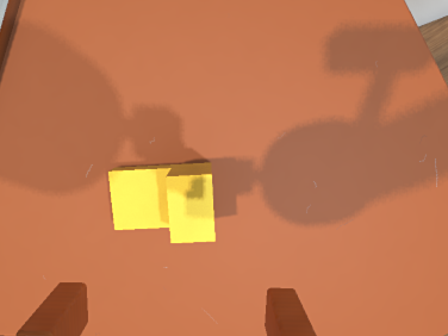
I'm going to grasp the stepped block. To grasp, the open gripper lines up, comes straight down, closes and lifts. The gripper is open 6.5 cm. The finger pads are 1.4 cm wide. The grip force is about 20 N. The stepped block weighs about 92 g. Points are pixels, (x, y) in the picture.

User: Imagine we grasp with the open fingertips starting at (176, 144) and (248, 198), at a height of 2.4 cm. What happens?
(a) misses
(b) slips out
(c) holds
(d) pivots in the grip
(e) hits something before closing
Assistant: b
